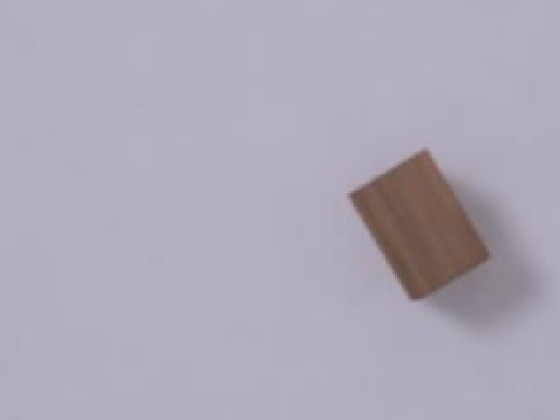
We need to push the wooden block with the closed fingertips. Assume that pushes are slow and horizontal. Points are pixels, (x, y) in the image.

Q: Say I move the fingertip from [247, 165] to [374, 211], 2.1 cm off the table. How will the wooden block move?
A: It slides along with almost no turn.

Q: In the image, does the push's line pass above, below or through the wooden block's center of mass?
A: Through it

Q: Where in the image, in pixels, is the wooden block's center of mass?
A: [422, 229]

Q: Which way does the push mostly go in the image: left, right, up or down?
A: right
